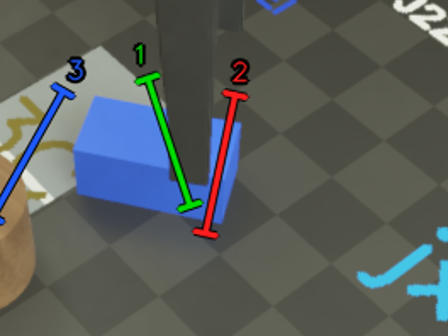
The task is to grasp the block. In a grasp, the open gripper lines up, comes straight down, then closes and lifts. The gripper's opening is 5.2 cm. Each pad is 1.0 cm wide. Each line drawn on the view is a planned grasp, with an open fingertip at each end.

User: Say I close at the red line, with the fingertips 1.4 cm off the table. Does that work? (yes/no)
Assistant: yes
